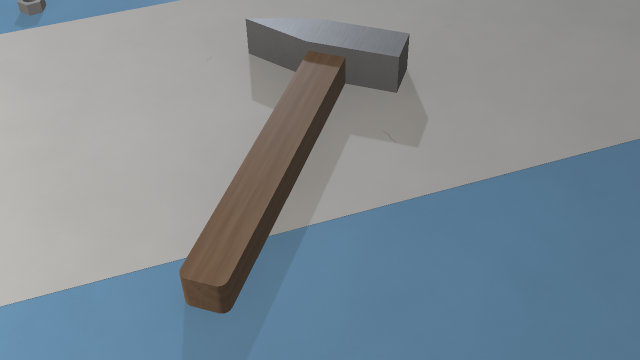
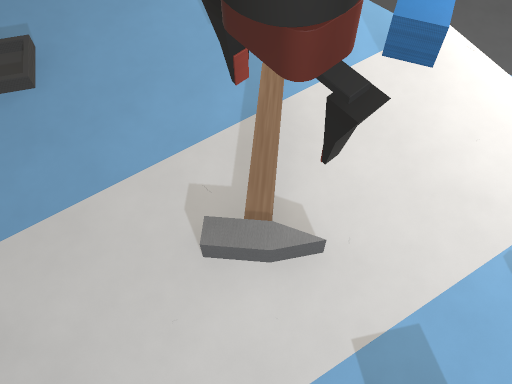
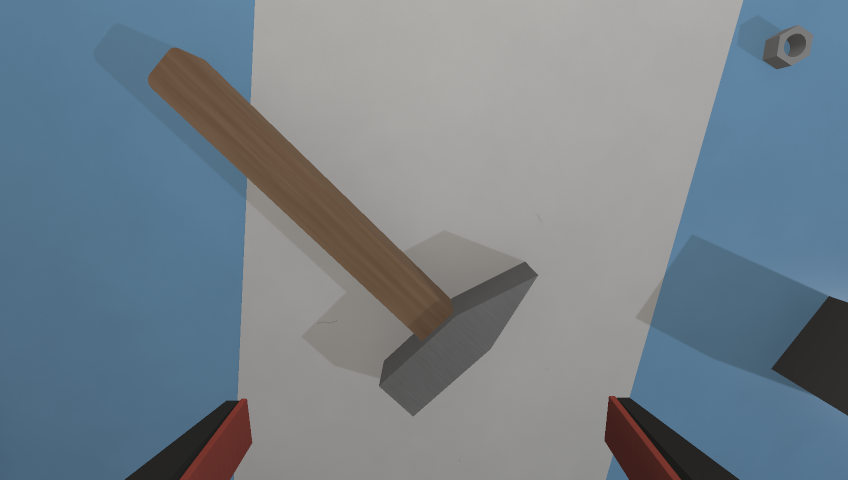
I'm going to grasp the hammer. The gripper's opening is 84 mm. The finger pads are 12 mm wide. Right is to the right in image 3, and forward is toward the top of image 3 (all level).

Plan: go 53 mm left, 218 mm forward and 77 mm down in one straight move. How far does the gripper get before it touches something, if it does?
All the way
